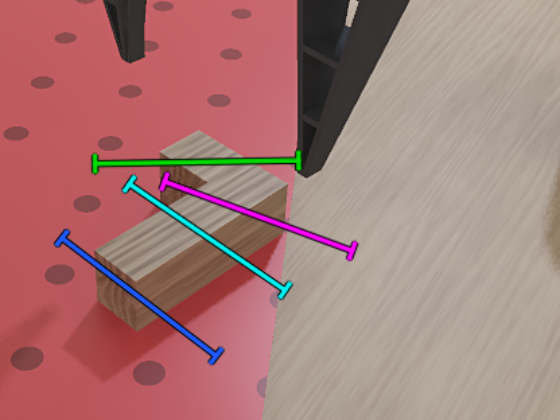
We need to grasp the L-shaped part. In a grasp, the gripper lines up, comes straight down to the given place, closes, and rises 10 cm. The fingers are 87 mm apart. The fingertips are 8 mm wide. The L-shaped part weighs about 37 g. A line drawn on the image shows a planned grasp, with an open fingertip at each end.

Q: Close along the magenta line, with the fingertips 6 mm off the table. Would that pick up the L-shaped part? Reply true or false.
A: false
